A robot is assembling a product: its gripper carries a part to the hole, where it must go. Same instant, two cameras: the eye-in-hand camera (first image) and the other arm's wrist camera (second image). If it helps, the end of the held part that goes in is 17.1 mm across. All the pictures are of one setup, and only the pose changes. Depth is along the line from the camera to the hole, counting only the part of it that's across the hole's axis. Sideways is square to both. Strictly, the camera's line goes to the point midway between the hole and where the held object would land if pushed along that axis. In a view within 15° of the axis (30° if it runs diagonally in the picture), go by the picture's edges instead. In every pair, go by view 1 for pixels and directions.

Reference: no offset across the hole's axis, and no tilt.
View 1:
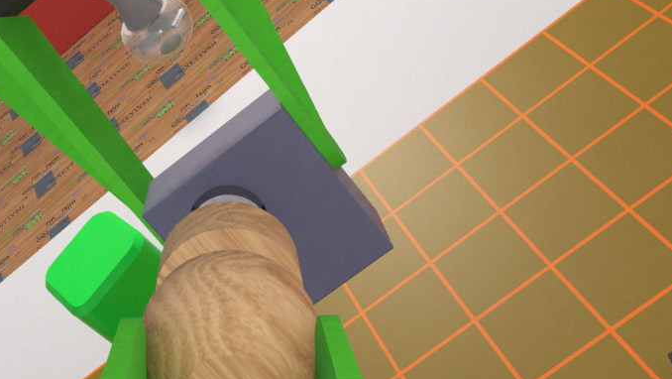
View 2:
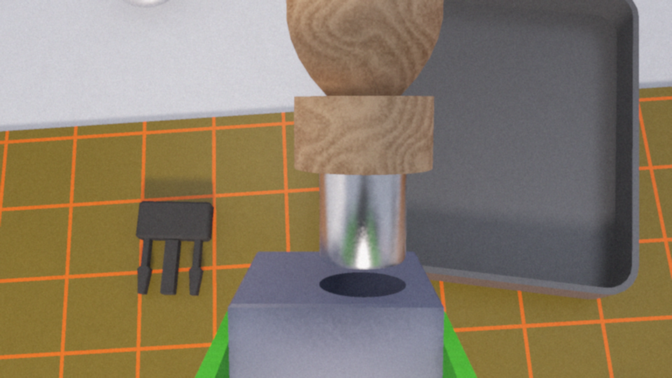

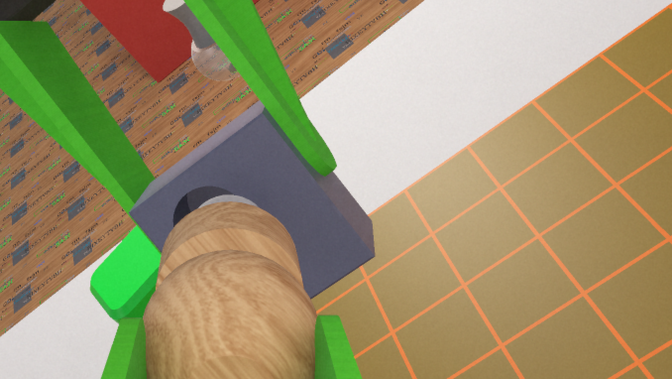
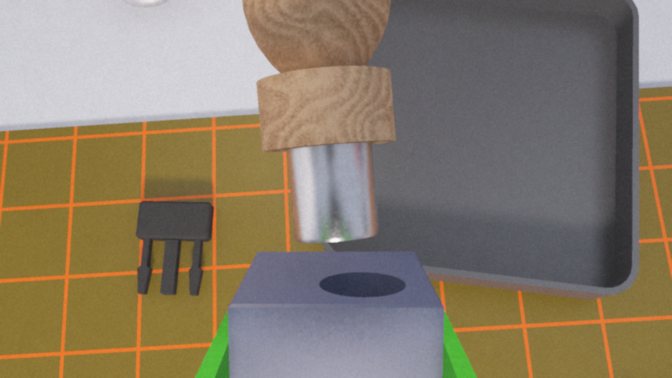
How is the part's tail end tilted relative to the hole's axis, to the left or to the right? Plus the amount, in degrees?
right, 8°
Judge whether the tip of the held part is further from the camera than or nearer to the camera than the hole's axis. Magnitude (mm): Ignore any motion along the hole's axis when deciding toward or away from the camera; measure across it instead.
nearer, 3.4 mm
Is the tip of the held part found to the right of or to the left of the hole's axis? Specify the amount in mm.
right, 4.3 mm
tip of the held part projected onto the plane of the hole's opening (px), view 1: [234, 217]
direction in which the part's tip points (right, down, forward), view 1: [0.00, -0.30, 0.96]

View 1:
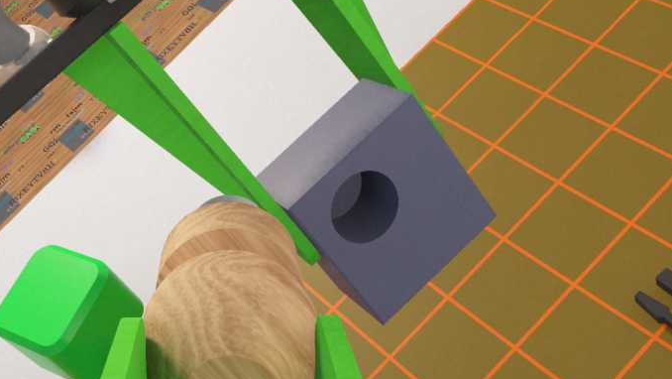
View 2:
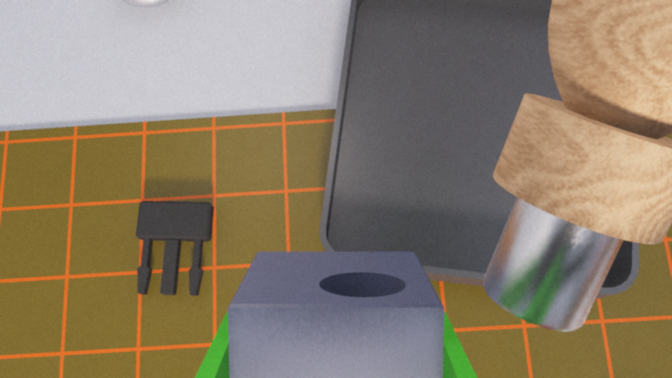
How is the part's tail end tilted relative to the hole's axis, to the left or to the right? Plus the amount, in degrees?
left, 19°
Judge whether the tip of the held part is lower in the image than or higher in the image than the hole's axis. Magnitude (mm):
lower, 0.9 mm
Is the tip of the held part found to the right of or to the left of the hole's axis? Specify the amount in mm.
left, 34.1 mm
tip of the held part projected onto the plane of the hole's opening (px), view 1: [224, 227]
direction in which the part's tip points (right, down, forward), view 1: [0.00, -0.30, 0.96]

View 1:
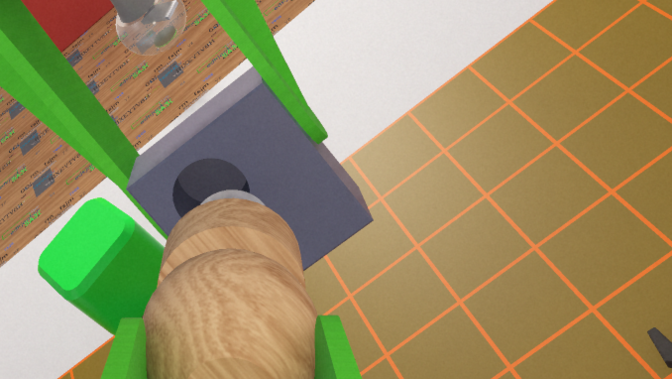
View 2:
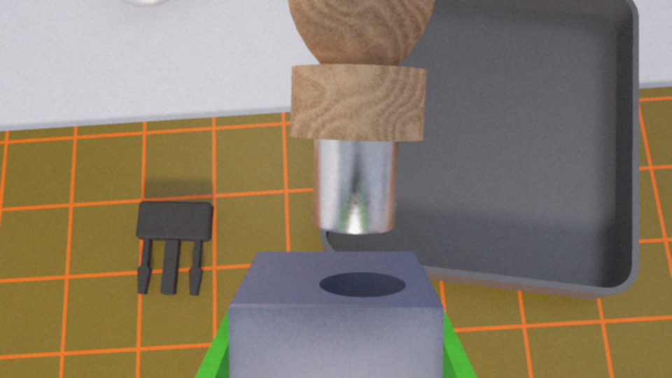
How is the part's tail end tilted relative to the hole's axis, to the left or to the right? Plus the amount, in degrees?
left, 1°
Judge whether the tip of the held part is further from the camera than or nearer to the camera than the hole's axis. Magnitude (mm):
further, 3.1 mm
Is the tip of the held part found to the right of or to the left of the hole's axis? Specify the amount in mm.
right, 4.7 mm
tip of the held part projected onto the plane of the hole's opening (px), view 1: [232, 208]
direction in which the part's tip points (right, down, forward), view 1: [0.01, -0.32, 0.95]

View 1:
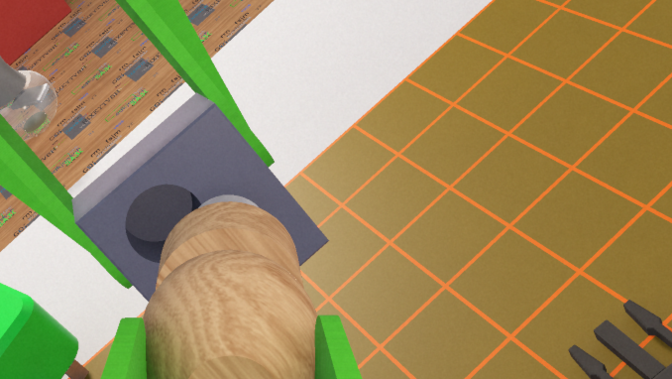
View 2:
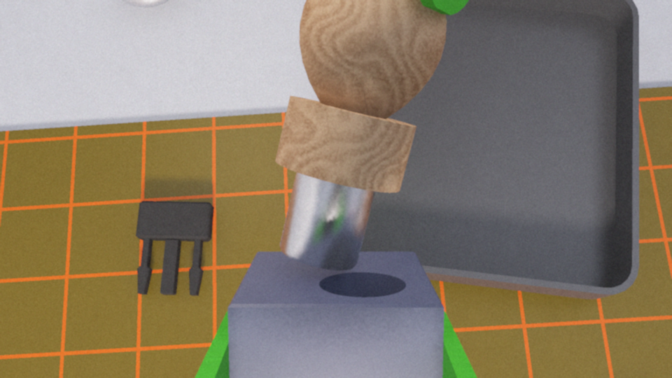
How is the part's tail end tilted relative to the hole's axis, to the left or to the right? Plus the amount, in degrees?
left, 11°
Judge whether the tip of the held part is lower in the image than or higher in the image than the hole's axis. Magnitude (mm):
lower, 1.4 mm
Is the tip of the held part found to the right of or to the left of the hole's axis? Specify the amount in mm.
right, 13.1 mm
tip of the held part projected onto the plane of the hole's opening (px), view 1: [225, 227]
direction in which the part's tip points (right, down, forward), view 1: [0.00, -0.30, 0.96]
